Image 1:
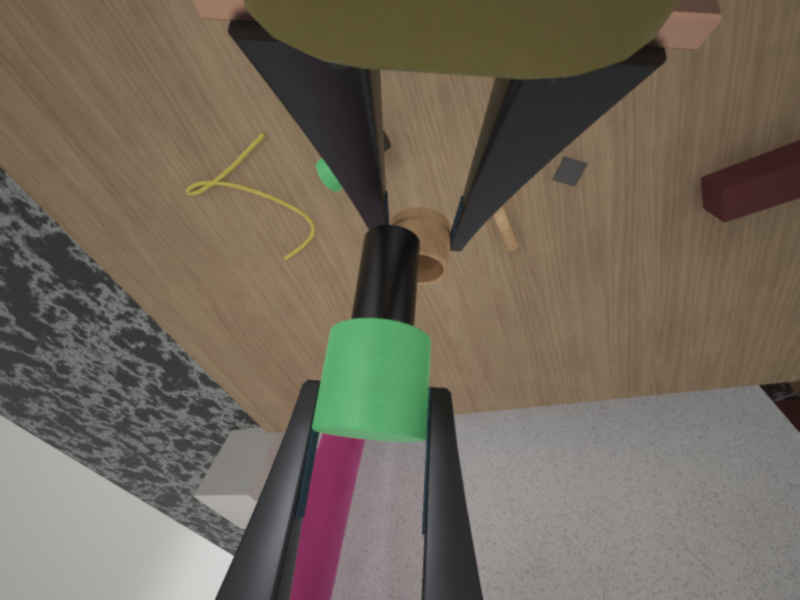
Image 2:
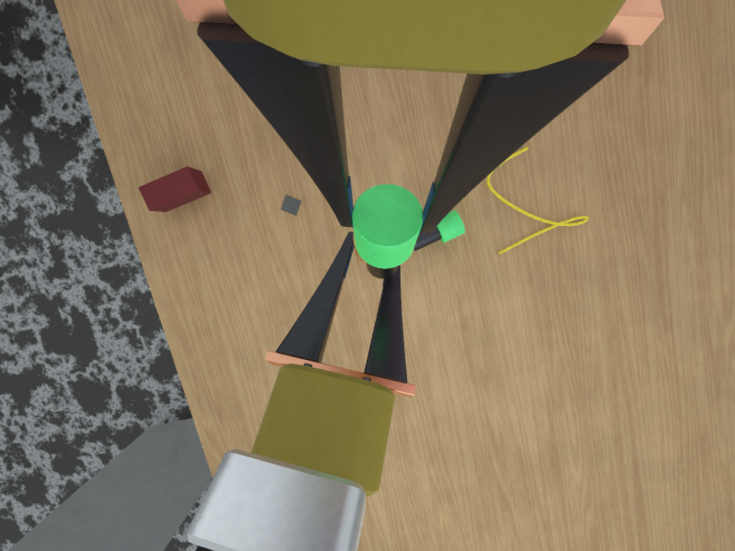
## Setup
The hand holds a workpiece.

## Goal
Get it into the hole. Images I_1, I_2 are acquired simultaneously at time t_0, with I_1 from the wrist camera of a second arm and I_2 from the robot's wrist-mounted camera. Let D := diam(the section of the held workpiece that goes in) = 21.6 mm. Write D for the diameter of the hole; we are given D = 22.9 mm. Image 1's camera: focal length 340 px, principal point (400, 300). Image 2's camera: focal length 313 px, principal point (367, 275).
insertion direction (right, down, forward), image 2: [0.01, 0.30, 0.95]
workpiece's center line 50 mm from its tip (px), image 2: (385, 231)
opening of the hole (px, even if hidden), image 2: (372, 236)
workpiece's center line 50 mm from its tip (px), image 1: (376, 371)
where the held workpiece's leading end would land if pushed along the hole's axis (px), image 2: (382, 263)
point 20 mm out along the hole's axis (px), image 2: (372, 223)
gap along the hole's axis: 0.2 mm
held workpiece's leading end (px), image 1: (392, 242)
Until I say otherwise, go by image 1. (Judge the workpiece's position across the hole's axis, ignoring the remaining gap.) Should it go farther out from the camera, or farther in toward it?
Farther out from the camera, 17.8 mm.
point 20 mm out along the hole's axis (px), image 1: (413, 311)
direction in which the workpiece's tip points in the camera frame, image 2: [0.01, 0.30, 0.95]
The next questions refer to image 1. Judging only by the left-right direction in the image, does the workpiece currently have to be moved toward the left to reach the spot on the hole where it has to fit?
No
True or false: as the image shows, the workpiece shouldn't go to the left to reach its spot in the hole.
True
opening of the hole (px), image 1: (416, 269)
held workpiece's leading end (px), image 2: (382, 263)
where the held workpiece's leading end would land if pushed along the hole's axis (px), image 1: (392, 242)
